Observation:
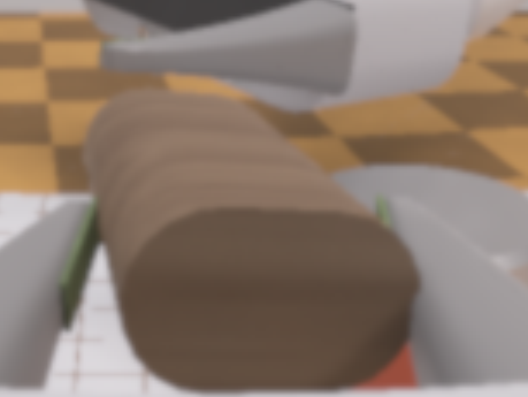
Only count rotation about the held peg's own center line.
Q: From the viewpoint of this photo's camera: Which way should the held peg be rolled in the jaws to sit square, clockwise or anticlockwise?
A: Anticlockwise
